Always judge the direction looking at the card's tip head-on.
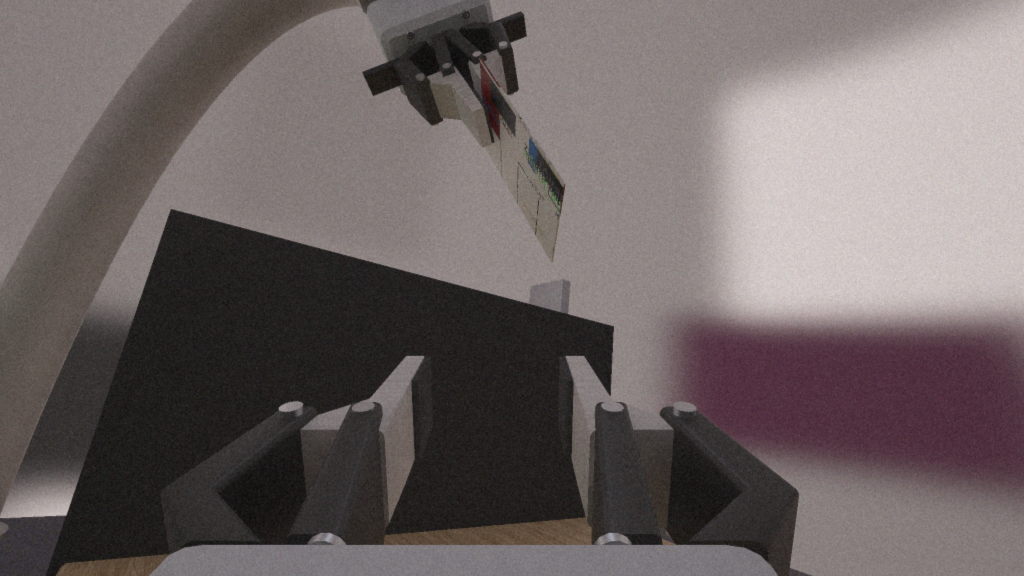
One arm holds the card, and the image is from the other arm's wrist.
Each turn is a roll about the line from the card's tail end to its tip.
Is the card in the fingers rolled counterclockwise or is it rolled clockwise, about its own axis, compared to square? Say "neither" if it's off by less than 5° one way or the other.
Clockwise
